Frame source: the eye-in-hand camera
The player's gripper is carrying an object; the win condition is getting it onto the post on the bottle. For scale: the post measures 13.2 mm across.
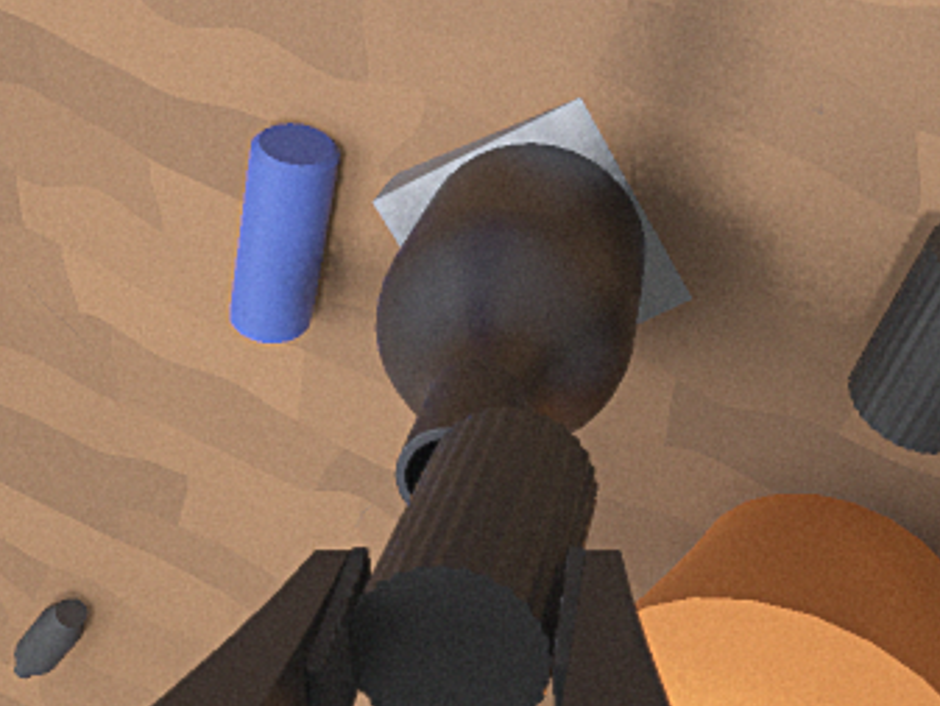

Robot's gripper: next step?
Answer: Swing the object's rear end 2.9° to the right, pivoting on its leading end. Move the object 7.2 mm to the left and 2.4 mm away from the viewer. Then push it straight on.
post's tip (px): (450, 479)
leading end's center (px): (513, 482)
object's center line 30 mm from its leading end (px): (449, 652)
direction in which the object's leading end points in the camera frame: [0.08, -0.28, 0.96]
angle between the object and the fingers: 4.8°

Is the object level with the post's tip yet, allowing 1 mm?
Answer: yes
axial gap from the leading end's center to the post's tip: 0.7 mm
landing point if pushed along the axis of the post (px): (514, 479)
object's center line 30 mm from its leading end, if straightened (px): (466, 653)
